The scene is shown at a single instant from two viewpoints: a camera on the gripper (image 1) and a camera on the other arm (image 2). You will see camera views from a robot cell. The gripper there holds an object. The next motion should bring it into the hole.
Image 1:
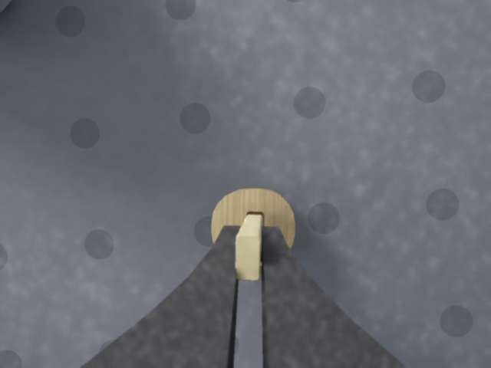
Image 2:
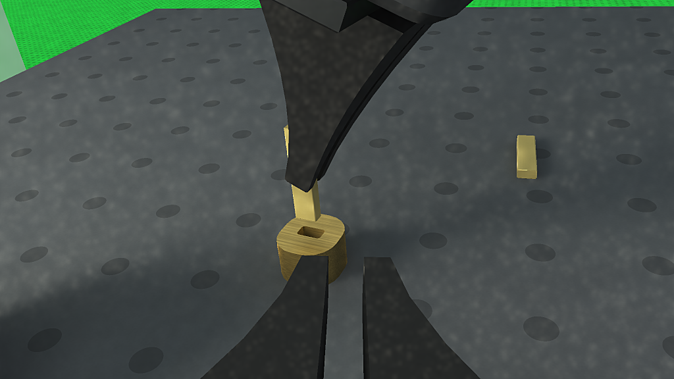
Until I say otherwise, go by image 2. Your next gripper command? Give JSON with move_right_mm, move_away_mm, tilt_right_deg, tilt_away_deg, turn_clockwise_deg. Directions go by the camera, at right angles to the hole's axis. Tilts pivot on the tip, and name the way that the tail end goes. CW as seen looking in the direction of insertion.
{"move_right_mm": 0.2, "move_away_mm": -0.1, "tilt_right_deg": 0, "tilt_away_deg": 0, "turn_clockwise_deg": 0}
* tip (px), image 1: (254, 229)
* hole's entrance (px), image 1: (254, 227)
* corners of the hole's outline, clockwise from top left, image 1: (246, 211), (264, 211), (263, 242), (245, 242)
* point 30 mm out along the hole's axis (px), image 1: (250, 247)
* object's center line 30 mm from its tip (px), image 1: (249, 252)
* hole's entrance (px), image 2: (310, 232)
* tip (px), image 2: (308, 216)
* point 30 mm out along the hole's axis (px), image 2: (301, 157)
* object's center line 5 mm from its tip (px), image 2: (307, 204)
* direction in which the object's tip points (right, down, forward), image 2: [0.07, 0.85, 0.52]
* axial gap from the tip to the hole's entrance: 6.6 mm
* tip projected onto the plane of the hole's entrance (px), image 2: (310, 232)
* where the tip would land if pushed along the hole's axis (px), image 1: (255, 226)
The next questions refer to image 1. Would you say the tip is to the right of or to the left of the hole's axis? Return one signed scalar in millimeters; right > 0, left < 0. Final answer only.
0.0
